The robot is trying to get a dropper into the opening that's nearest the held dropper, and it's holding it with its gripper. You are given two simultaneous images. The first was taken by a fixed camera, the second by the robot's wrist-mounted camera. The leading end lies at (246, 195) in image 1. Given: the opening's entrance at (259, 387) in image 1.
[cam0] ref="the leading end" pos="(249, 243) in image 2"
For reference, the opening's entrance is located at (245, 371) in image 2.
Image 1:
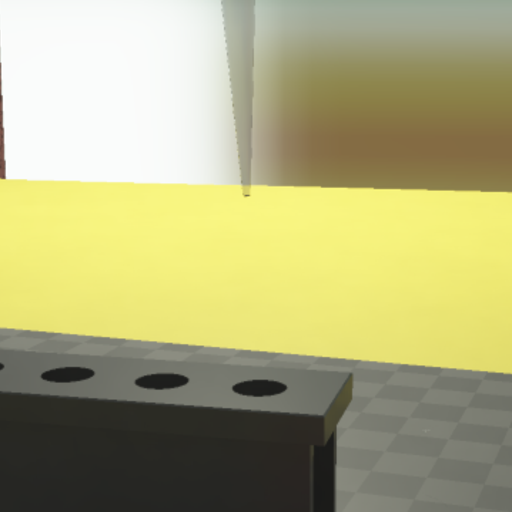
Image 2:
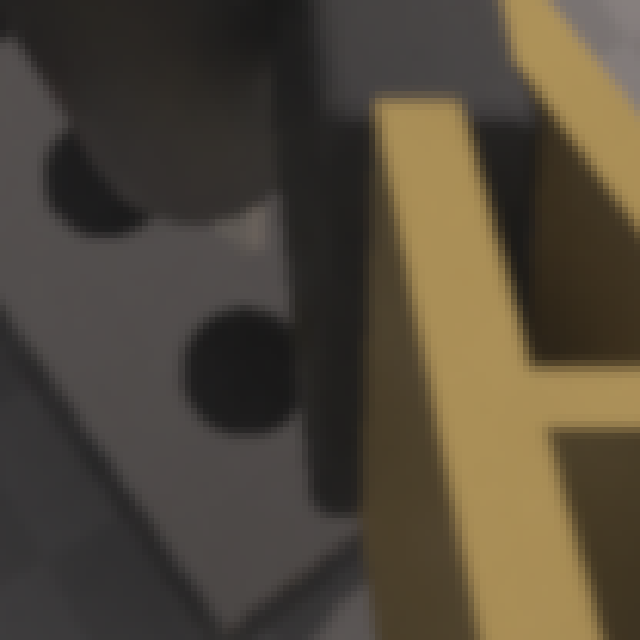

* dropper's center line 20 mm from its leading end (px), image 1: (242, 107)
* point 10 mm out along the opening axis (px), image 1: (259, 345)
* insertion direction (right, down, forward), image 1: [0.00, 0.99, 0.17]
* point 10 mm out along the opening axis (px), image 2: (247, 355)
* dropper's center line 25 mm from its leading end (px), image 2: (228, 191)
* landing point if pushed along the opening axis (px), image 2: (242, 330)
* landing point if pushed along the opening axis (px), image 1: (248, 384)
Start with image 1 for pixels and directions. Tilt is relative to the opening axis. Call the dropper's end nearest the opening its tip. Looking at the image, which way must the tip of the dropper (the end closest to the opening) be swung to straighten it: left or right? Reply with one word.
left
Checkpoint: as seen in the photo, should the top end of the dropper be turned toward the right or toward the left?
right
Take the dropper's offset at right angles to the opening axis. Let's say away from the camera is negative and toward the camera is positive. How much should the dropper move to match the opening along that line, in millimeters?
+2.8 mm
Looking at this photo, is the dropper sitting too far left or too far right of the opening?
It's sitting too far left.
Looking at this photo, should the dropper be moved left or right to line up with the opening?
It should be moved right.
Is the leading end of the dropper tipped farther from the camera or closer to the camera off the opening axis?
farther
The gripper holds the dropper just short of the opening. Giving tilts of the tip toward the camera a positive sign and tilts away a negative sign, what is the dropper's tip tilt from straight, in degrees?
-5°
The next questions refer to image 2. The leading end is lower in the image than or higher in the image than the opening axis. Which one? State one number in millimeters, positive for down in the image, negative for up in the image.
-3.9
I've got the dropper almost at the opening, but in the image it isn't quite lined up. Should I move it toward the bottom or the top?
bottom
